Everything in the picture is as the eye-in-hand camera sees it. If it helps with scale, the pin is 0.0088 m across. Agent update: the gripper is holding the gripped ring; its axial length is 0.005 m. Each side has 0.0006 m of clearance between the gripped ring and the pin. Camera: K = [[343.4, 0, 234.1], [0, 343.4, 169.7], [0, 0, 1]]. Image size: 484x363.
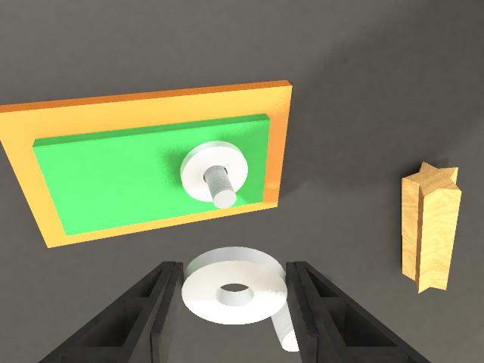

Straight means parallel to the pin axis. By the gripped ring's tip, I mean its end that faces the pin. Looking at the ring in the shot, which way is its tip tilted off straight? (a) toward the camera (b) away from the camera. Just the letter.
b

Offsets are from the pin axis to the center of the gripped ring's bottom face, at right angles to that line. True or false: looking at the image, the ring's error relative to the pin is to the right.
False

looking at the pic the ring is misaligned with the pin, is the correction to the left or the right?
to the right

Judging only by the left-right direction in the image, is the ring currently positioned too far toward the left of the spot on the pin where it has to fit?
Yes

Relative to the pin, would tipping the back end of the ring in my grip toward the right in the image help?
Yes

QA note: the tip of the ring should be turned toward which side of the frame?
Left

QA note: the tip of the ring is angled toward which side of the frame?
Right

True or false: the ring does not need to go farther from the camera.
False
